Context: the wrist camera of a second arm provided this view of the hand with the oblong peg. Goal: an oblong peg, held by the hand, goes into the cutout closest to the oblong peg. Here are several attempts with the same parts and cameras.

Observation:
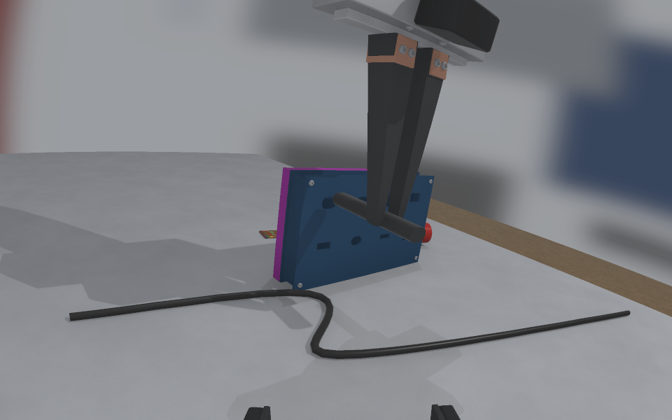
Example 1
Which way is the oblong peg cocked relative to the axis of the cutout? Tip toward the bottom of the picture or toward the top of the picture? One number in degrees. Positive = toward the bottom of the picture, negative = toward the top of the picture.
-3
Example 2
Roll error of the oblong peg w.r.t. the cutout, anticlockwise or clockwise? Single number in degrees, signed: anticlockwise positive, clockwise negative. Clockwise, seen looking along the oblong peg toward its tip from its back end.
0

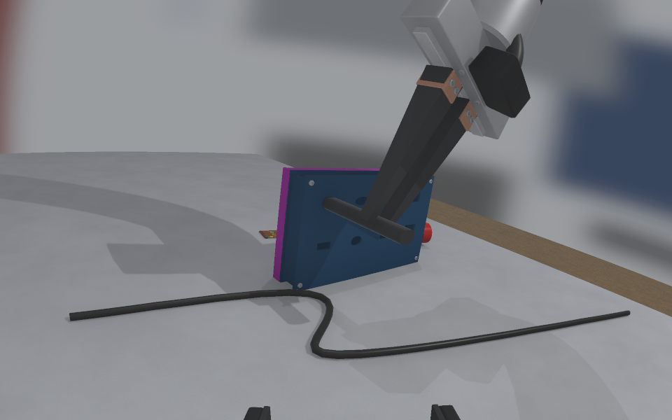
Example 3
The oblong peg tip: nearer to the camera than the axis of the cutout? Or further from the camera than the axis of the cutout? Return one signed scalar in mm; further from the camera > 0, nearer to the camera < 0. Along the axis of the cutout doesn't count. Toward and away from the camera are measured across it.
-2
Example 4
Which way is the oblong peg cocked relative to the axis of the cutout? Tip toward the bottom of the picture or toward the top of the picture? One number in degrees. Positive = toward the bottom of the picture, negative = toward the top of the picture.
-1
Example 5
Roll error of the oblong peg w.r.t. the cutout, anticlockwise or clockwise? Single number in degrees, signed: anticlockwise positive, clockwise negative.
0

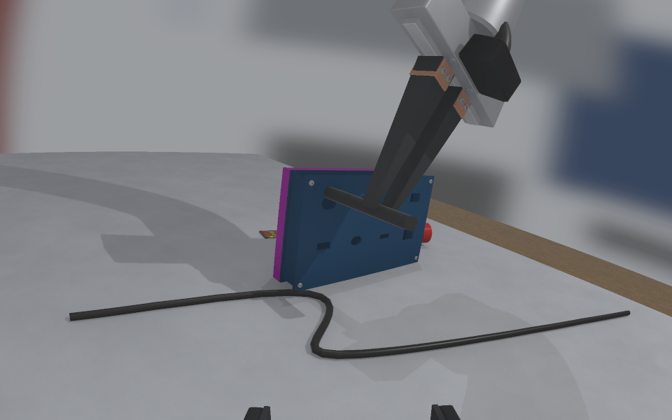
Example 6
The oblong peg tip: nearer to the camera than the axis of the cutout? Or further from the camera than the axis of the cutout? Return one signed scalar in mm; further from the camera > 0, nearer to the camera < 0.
-3
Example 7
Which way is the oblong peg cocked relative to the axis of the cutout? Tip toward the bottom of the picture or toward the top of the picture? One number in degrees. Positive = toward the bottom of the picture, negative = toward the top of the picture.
0
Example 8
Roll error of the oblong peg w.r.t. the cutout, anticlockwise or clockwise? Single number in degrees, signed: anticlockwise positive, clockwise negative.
-15

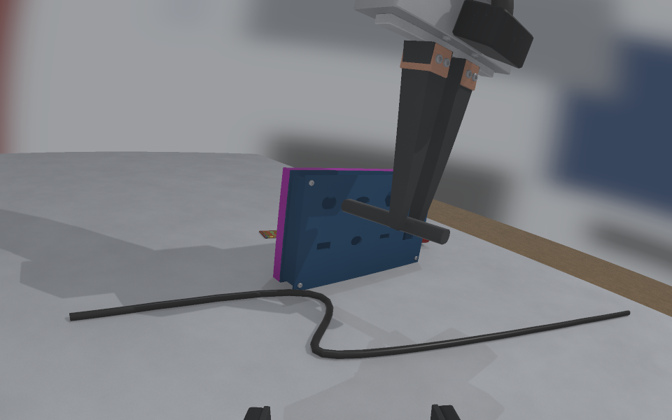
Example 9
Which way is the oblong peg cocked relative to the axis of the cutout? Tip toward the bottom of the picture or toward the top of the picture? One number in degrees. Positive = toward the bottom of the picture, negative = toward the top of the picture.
+3
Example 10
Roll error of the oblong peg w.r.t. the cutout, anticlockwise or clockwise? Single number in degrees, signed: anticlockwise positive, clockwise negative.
-2

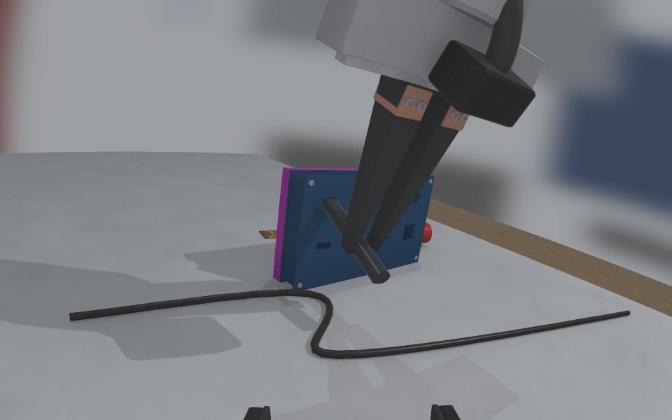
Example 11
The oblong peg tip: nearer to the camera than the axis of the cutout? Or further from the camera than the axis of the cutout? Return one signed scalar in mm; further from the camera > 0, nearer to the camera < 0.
-3
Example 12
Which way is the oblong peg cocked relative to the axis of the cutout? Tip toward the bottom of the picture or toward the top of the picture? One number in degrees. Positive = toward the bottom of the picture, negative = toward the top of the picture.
-23
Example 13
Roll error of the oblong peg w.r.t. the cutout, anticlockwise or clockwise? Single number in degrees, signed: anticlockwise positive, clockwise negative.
-8

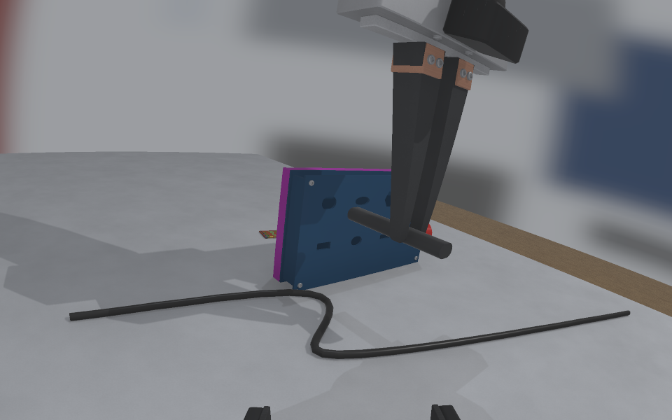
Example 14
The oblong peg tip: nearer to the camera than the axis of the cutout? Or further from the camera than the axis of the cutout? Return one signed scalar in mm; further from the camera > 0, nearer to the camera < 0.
0
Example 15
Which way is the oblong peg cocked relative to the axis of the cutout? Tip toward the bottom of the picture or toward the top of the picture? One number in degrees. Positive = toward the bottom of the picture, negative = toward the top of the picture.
0
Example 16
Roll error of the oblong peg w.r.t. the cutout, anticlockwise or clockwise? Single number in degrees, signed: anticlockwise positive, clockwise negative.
0

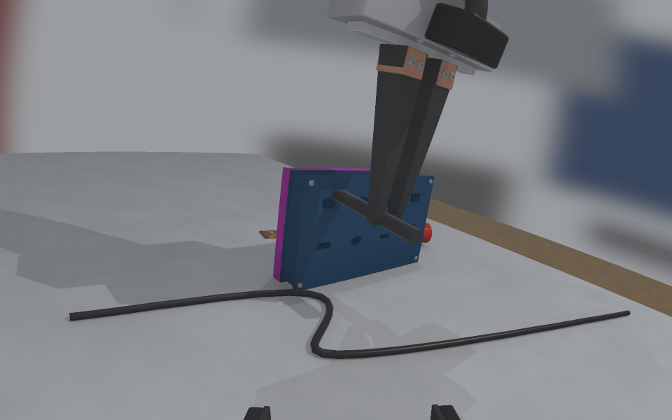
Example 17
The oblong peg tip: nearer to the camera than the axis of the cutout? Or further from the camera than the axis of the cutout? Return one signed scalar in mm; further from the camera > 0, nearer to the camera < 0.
+6
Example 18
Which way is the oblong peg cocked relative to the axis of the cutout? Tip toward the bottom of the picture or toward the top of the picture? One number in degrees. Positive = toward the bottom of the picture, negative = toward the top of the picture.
-5
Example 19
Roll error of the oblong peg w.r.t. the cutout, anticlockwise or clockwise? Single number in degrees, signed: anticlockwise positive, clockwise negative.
-8
